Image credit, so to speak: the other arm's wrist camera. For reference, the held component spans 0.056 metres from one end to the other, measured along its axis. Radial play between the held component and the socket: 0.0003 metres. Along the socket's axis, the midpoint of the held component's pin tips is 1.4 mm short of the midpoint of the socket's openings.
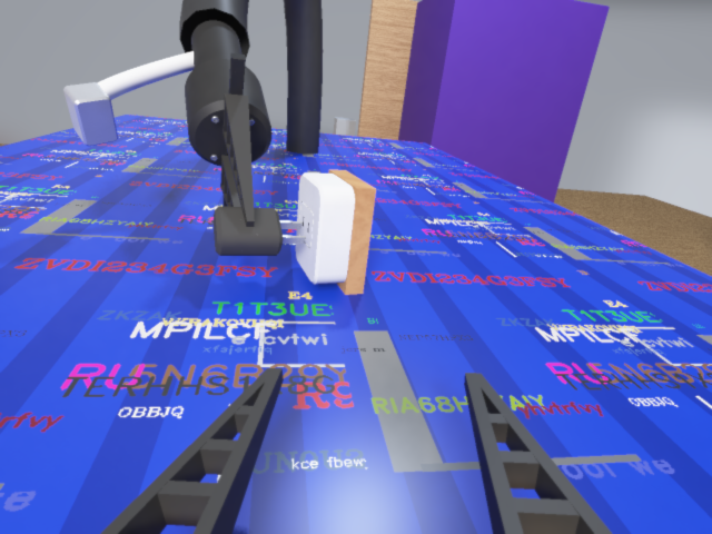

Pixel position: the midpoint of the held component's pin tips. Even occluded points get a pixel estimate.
[303, 232]
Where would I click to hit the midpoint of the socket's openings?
[305, 224]
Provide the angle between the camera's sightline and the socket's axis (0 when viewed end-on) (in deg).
75
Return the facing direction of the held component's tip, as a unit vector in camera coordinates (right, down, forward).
[0.92, -0.01, 0.38]
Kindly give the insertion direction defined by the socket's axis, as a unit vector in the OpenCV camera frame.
[0.93, -0.04, 0.37]
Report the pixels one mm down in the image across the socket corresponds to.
1.5
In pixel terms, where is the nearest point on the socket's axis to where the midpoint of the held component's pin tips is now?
[303, 224]
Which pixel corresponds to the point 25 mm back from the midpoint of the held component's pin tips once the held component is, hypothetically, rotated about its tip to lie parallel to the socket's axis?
[265, 233]
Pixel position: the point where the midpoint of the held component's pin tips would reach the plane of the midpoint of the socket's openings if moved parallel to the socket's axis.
[305, 232]
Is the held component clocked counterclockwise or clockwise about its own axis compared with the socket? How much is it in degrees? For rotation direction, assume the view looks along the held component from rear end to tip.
30° clockwise
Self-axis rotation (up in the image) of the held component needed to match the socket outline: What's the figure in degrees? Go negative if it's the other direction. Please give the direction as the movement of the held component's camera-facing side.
30
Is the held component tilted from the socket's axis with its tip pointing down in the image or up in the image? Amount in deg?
2° down
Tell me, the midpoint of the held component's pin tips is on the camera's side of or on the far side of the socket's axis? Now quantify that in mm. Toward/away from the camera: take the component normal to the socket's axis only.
Can't tell exactly from this view: somewhere between 8.0 mm to the camera's side and 4.0 mm to the far side. A closer look or another angle would help.
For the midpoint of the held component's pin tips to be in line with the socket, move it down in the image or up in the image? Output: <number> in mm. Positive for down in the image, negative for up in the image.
-5.2
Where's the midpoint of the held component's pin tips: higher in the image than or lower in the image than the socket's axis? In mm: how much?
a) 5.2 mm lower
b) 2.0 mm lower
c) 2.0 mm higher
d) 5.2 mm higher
a
